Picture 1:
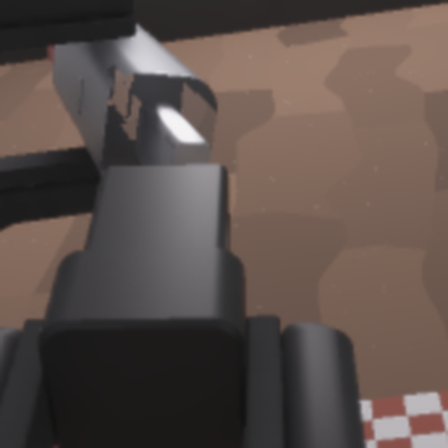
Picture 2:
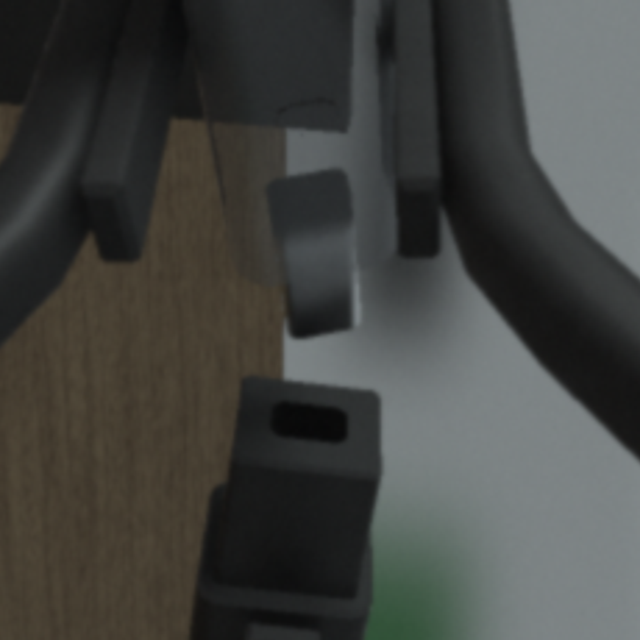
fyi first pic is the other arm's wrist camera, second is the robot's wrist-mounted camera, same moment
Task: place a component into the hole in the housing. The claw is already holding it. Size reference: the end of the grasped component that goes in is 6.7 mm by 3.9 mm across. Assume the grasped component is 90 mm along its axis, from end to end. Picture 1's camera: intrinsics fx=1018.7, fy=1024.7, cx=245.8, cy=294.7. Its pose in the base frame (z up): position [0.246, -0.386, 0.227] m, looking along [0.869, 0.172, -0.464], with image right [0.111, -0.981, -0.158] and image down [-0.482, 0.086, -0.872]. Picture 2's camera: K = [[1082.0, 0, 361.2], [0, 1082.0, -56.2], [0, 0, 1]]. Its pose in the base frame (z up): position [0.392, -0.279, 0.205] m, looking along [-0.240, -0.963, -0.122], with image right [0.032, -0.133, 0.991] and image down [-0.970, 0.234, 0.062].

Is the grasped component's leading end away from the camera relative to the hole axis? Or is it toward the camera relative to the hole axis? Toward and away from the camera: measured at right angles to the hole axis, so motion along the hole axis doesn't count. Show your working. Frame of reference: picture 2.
Picture 2: tip at (322, 316), hole at (309, 421)
Picture 1: tip at (189, 174), hole at (169, 231)
Let g be the gap along the axis, d the offset away from picture 2's camera, and s the offset to the right in picture 2
s ≈ -0.5 mm
In picture 2 it looks 8.6 mm out along the axis: 0.72 g + 0.69 d = 8.6
In picture 1 it looks 1.2 mm across the axis (right is positive): 0.97 d - 0.25 s = 1.2
Solving: g = 10.9 mm, d = 1.1 mm
Answer: away
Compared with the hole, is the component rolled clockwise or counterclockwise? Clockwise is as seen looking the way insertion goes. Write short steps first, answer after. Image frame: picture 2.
Across its tip, its midline runs from (285, 324) to (358, 309)
Matched to the hole, that would run from (285, 317) to (359, 316)
So it's rolled about 12° counterclockwise
Answer: counterclockwise
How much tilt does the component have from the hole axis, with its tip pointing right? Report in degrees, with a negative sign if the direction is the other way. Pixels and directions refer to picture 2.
9
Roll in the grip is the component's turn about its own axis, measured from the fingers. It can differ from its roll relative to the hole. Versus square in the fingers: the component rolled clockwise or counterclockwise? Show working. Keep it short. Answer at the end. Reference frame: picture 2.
Across its tip, its midline runs from (285, 324) to (358, 309)
Square in the fingers, that would run from (285, 317) to (359, 316)
So it's rolled about 12° counterclockwise
Answer: counterclockwise
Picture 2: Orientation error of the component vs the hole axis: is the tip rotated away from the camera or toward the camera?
away
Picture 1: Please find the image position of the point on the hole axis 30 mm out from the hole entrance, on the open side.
(187, 87)
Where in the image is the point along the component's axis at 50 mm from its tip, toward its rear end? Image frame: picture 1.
(105, 70)
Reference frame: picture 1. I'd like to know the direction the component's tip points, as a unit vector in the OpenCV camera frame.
[0.28, 0.39, -0.88]
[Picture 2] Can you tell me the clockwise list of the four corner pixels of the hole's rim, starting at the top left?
(272, 399), (348, 408), (348, 445), (268, 435)
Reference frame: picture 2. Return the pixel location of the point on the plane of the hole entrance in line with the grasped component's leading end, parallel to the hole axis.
(305, 411)
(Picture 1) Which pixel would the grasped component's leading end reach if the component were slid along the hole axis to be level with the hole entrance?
(183, 235)
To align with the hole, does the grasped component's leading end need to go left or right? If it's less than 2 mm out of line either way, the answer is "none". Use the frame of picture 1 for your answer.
none
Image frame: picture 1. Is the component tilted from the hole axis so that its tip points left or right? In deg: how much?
right, 15°
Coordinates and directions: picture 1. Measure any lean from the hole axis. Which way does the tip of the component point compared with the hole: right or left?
Right
